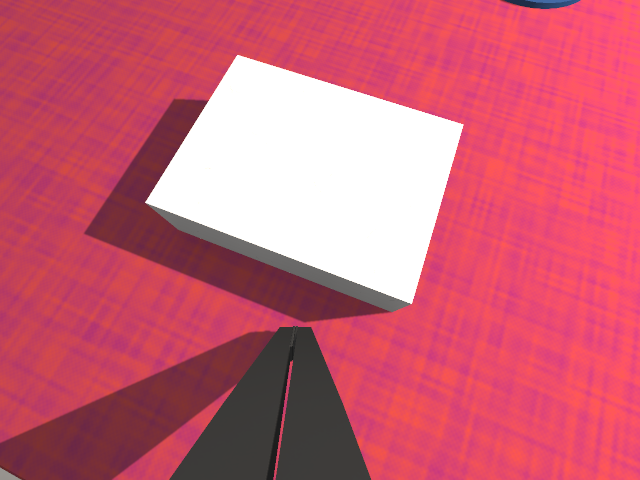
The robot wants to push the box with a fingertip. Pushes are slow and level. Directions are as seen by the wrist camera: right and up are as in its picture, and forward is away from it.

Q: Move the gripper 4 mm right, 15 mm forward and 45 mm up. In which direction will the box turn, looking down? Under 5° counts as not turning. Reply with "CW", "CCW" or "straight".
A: straight

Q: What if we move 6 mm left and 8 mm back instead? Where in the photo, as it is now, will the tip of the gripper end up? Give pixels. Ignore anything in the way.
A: [281, 337]

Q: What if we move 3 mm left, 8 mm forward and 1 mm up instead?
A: [289, 324]
